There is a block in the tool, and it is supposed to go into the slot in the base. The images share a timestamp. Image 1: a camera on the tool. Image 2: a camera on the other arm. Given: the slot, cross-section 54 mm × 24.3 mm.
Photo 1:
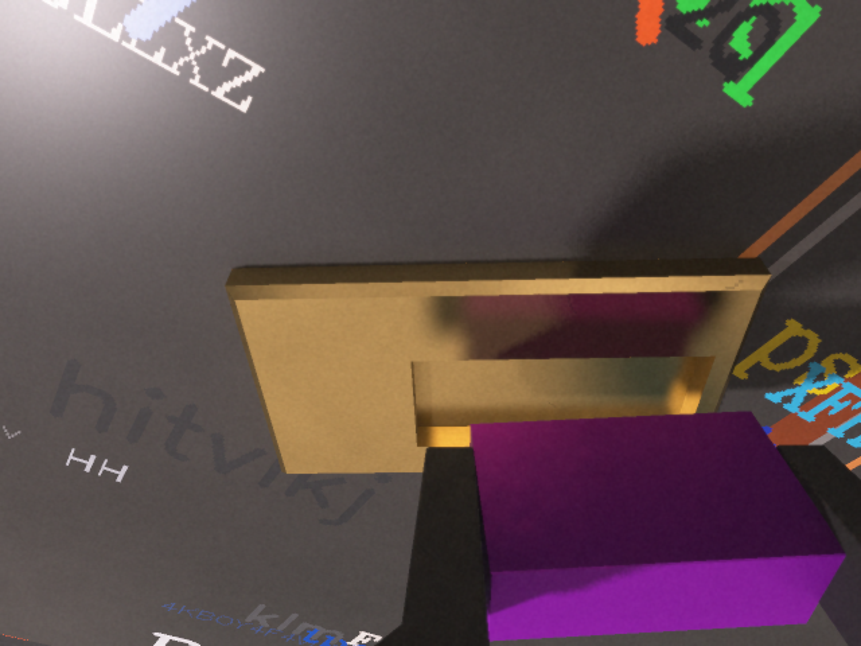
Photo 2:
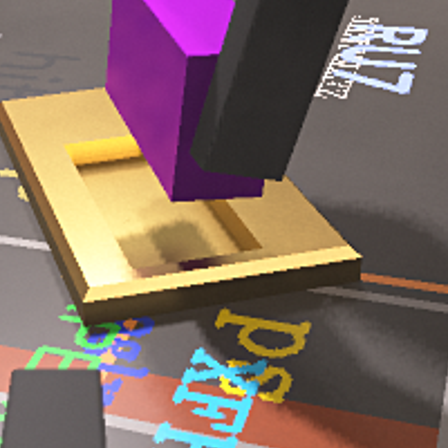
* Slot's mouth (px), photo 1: (555, 404)
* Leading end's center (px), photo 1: (604, 451)
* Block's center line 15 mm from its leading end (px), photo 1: (631, 525)
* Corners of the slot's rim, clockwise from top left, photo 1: (410, 361), (715, 356), (683, 443), (417, 447)
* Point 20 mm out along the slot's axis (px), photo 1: (572, 494)
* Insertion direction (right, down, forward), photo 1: [0.01, -0.65, 0.76]
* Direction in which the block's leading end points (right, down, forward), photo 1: [-0.04, -0.57, 0.82]
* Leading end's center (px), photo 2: (177, 139)
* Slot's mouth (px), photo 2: (153, 191)
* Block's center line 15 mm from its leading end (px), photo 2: (185, 66)
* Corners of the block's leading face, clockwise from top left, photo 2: (105, 90), (182, 87), (262, 197), (170, 203)
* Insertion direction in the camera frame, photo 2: [0.06, 0.91, 0.41]
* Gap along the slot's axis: 13.5 mm
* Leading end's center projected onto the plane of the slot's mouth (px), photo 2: (177, 203)
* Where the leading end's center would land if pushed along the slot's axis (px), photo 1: (589, 393)
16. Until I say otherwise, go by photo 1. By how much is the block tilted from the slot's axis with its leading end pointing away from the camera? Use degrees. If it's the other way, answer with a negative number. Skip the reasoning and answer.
5
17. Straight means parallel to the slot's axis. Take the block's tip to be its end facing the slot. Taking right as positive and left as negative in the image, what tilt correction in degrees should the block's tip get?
4°
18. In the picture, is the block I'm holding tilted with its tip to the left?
Yes
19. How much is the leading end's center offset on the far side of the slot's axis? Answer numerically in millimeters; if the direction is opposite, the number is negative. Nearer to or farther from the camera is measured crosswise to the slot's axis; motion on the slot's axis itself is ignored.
-1.4
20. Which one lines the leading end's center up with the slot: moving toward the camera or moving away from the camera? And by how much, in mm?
1.4 mm away
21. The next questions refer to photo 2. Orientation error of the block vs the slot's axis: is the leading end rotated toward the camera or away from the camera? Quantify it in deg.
1 degree away
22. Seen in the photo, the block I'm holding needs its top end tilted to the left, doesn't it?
Yes
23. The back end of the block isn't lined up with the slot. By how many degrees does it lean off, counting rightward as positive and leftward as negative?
+6°
